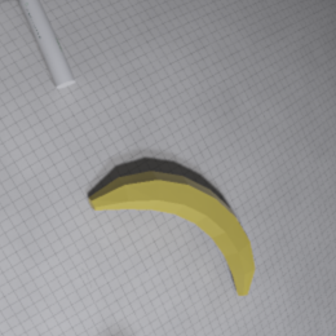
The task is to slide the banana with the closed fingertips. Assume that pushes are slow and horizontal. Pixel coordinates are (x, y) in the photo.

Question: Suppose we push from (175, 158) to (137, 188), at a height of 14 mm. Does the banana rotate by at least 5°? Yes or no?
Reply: Yes
